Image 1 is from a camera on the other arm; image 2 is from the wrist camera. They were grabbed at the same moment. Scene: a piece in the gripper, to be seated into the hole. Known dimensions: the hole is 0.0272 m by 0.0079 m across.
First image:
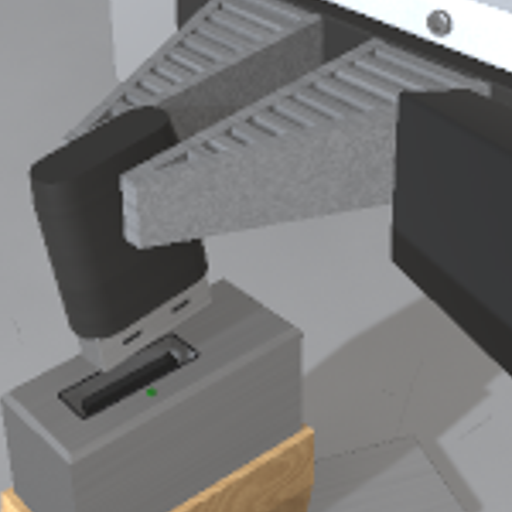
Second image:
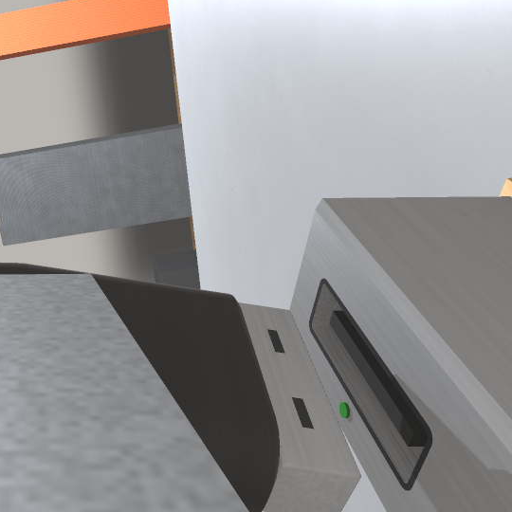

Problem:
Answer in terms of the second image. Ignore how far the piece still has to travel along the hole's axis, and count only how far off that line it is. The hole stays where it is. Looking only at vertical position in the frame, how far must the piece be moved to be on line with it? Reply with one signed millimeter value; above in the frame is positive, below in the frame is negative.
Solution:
+3.6 mm
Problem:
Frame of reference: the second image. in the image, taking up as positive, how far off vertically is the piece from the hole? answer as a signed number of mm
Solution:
-3.6 mm
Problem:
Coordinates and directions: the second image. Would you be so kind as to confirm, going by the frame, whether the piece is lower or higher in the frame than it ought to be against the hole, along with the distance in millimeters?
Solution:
Lower, 3.6 mm
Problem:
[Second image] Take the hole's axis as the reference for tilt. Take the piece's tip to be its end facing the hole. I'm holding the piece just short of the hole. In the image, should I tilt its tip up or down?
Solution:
Up
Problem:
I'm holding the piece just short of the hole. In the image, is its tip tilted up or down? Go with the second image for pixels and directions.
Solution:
Down
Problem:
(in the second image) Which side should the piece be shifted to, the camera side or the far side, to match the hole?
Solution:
The far side, 3.9 mm.
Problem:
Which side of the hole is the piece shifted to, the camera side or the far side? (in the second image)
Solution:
The camera side, 3.9 mm.
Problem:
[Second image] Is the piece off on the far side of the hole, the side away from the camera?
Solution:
No
